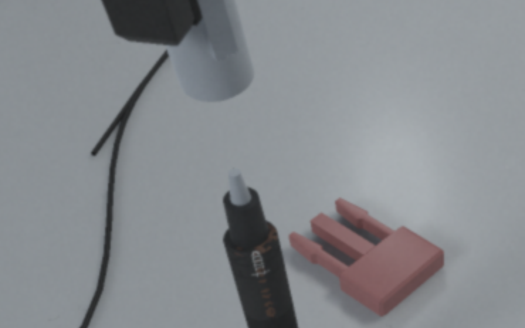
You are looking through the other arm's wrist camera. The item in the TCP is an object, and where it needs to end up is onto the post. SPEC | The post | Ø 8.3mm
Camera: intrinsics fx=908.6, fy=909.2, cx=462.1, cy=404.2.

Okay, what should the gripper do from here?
Swing the object's back end 3.2 degrees right and 4.9 degrees away from the camera, pivoting on its bottom. Shift the object 1.2 mm left and 2.8 mm away from the camera. Then push it straight on.

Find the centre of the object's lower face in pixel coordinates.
(217, 77)

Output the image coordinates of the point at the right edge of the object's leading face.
(254, 69)

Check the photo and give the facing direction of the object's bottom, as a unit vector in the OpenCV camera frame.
[0.02, 0.50, 0.86]

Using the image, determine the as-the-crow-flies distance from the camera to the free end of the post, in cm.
19.4 cm

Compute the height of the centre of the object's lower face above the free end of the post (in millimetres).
23.3 mm

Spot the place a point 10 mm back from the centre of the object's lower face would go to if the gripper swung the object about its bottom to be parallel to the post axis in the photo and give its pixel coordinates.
(204, 25)

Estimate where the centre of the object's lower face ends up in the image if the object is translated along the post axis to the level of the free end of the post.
(242, 180)

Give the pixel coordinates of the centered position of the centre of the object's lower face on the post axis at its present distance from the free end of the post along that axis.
(208, 69)
